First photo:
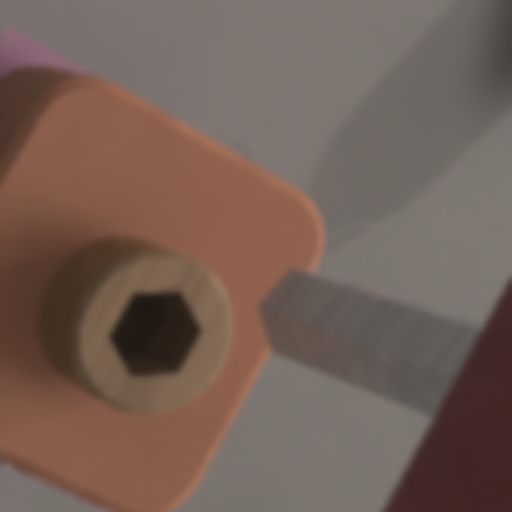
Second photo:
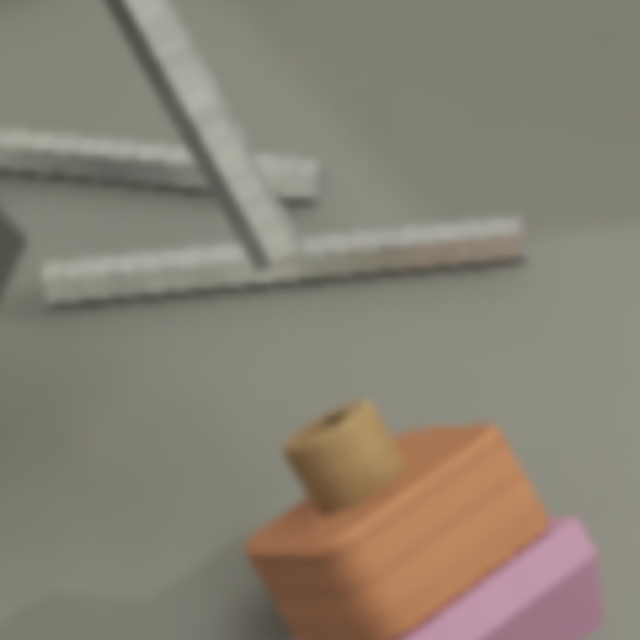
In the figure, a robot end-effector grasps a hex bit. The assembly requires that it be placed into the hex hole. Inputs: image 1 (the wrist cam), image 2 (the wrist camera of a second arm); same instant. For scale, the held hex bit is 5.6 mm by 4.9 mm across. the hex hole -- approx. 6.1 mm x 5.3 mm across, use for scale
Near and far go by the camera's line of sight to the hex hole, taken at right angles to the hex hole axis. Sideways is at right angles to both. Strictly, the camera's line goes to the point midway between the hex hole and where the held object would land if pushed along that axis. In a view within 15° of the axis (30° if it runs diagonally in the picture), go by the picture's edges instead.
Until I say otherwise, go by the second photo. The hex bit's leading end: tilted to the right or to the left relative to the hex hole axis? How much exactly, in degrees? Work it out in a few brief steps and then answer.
Leading end at (280, 259)
20 mm back along its center line: (180, 80)
If it were straight, that would be at (178, 81)
The difference has a component of 2.5 px to the right
At about 10.24 px/mm, that's 2.5 / 10.24 = 0.2 mm
Its back end leans asin(0.2 / 20) = 1° that way, so its leading end points to the left
=> 1° left
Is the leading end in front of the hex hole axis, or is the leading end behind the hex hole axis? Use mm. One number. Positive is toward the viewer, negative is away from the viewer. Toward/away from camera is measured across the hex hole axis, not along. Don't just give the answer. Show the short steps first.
The second photo: leading end at (280, 259), hex hole at (324, 424)
The first photo: leading end at (300, 312), hex hole at (155, 333)
Let g be the gap along the axis, d the offset away from the second photo's camera, and s the offset to the right in the second photo
s ≈ 4.5 mm
In the second photo it looks 16.4 mm out along the axis: 0.98 g + 0.2 d = 16.4
In the first photo it looks 6.7 mm out along the axis: 0.37 g - 0.84 d + 0.39 s = 6.7
Solving: g = 16.5 mm, d = 1.4 mm
=> -1.4
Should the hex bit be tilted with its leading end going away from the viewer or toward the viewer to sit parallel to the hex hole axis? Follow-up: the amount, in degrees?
0°
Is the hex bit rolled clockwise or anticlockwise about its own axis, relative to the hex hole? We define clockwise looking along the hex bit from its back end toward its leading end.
Clockwise
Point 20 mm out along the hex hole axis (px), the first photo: (275, 391)
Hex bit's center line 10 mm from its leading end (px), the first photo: (372, 338)
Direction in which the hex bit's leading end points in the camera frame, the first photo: [-0.55, -0.03, 0.83]
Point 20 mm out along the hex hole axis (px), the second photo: (224, 252)
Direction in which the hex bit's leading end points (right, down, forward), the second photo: [0.44, 0.84, 0.32]
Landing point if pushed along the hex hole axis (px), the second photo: (361, 400)
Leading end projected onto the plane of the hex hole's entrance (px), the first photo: (200, 272)
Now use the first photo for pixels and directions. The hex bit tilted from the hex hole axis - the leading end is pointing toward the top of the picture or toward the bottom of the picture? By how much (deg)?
1° down
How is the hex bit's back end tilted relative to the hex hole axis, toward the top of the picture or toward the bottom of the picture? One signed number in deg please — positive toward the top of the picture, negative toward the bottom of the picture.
1
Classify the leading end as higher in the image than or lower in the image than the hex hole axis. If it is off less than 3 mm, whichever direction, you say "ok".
Higher
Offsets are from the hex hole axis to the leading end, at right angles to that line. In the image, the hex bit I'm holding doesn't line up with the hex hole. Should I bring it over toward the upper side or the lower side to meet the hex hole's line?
lower
